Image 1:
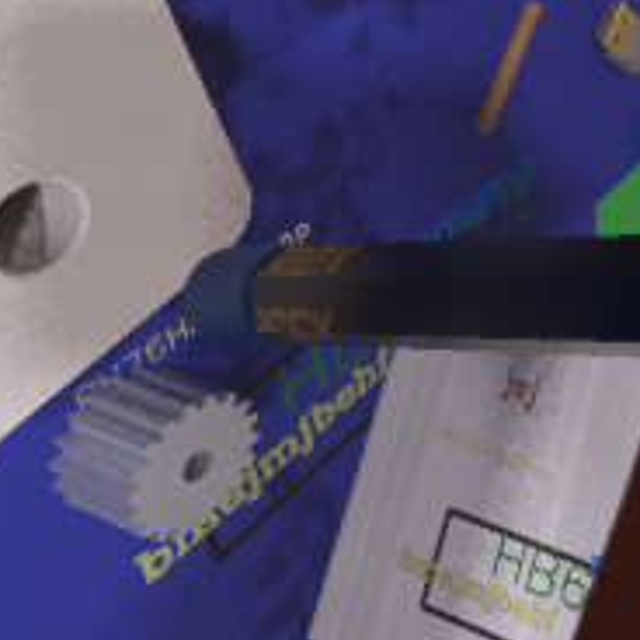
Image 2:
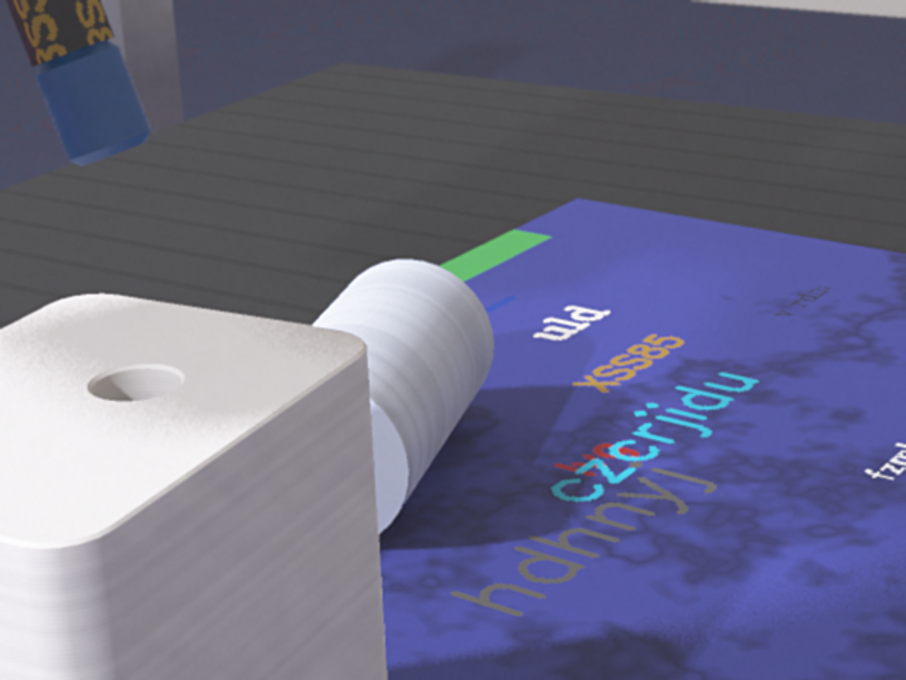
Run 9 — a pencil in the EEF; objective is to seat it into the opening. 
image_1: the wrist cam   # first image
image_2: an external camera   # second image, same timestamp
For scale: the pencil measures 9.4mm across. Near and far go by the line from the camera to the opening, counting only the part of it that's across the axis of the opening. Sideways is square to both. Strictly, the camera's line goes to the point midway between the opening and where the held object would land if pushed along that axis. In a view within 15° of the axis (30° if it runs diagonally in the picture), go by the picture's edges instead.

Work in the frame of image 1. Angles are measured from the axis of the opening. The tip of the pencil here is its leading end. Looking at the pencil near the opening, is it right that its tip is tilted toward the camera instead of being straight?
No

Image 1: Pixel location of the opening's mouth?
[38, 227]

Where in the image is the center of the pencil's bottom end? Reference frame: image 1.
[225, 294]

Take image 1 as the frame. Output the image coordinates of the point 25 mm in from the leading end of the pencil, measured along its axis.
[391, 295]

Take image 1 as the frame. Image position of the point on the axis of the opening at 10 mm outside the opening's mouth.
[105, 251]

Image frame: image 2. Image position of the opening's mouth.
[136, 382]

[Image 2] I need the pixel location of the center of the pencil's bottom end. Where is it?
[113, 153]

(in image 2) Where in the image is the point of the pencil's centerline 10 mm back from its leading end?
[78, 64]

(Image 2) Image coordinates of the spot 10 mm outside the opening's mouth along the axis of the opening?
[126, 298]

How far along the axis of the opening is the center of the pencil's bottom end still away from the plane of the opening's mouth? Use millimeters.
26 mm

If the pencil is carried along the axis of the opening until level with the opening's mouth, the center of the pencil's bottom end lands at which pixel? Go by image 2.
[138, 382]

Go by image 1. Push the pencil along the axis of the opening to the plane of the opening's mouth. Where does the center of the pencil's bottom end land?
[40, 229]

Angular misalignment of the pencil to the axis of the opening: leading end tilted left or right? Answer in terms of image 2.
Right

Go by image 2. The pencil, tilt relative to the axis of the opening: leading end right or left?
Right
